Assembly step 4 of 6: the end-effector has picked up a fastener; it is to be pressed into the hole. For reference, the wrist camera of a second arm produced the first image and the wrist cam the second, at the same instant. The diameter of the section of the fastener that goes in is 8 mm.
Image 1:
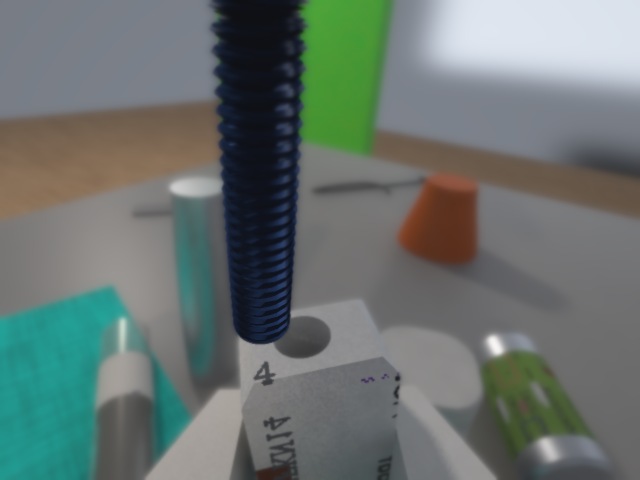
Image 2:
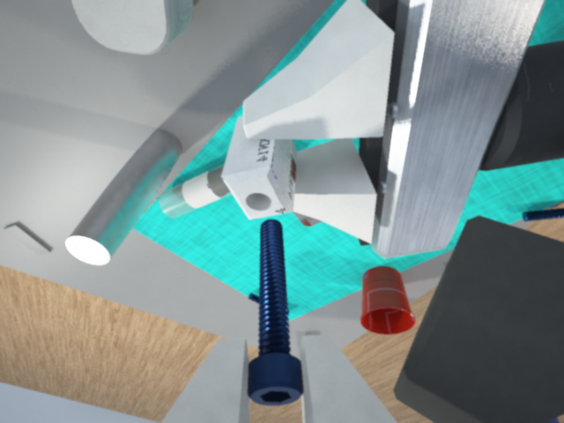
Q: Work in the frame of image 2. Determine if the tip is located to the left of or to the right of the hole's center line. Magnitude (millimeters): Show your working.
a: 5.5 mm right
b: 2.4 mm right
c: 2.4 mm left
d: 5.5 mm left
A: Tip at [271, 226], hole at [258, 202]
Gap along the axis ≈ 7.1 mm
Pushed straight in, it lands at [273, 210]
Its miss has a component of 15.6 px right
Scale that way ≈ 2.84 px/mm
Offset = 15.6 / 2.84 = 5.5 mm
Final answer: a

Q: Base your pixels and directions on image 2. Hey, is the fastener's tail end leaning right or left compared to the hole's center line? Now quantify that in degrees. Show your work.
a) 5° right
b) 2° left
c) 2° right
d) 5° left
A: Tip at [271, 226]
50 mm back along its center line: [275, 379]
If it were straight, that would be at [252, 389]
The difference has a component of 19.7 px right
At about 4.28 px/mm, that's 19.7 / 4.28 = 4.6 mm
Its tail end leans asin(4.6 / 50) = 5° that way, so its tip points left
Final answer: a

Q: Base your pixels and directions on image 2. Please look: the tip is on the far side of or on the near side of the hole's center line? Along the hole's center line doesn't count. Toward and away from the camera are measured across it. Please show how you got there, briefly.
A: Image 2: tip at [271, 226], hole at [258, 202]
Image 1: tip at [262, 322], hole at [301, 335]
Let g be the gap along the axis, d the offset away from image 2's camera, and s the offset to the right in image 2
s ≈ 5.5 mm
In image 2 it looks 7.6 mm out along the axis: 0.75 g + 0.67 d - 0.02 s = 7.6
In image 1 it looks -5.3 mm across the axis (right is positive): -0.94 d - 0.35 s = -5.3
Solving: g = 7.1 mm, d = 3.6 mm
Final answer: Far side

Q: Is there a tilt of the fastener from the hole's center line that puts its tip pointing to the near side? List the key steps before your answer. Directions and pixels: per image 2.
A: If it were straight, the fastener would be seen about 52° from end-on
It's seen about 43° from end-on
Its tail end leans 52 - 43 = 9° to the near side, so its tip points to the far side
Final answer: No
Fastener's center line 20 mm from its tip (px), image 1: [261, 197]
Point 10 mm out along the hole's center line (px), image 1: [297, 284]
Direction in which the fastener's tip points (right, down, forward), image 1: [-0.09, 0.79, 0.60]
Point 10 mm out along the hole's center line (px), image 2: [255, 224]
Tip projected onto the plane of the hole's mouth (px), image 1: [267, 358]
